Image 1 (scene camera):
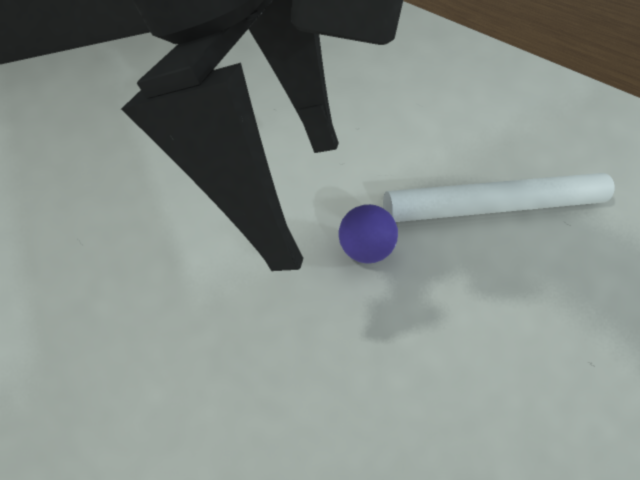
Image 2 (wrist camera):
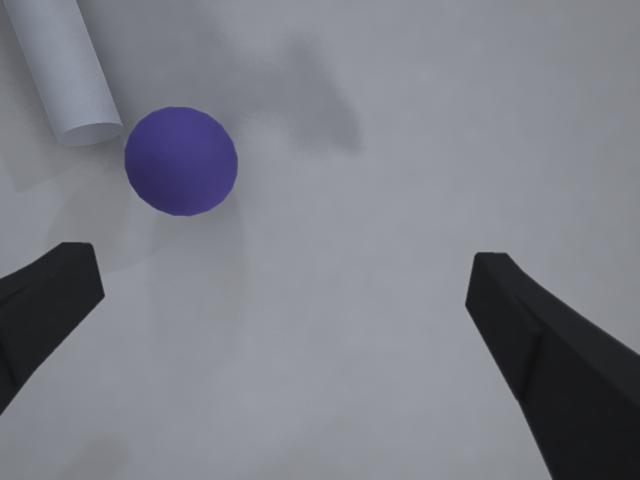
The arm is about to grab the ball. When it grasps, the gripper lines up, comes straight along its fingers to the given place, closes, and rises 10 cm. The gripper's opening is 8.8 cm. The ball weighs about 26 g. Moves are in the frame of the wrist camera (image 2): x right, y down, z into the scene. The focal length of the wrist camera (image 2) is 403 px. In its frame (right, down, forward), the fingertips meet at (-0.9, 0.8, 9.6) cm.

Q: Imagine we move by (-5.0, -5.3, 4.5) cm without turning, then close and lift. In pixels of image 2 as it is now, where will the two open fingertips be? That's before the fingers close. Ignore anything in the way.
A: (27, 109) and (276, 114)

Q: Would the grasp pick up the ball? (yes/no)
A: no

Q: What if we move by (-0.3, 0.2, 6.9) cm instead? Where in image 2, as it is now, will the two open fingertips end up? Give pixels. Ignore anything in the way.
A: (184, 263) and (399, 268)
